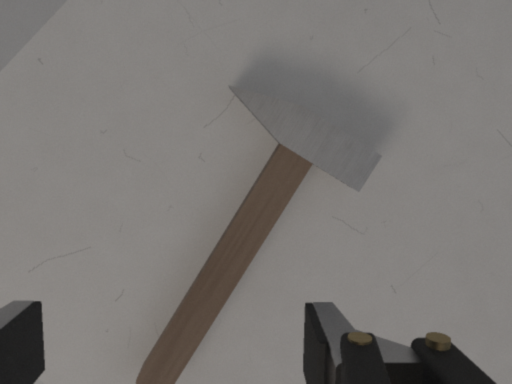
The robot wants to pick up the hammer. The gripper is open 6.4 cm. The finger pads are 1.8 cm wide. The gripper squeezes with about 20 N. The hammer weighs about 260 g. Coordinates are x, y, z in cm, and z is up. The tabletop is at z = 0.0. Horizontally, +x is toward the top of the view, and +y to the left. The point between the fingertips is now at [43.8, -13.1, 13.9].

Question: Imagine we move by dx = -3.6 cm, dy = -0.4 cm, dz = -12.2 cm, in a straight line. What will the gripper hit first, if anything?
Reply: Nothing
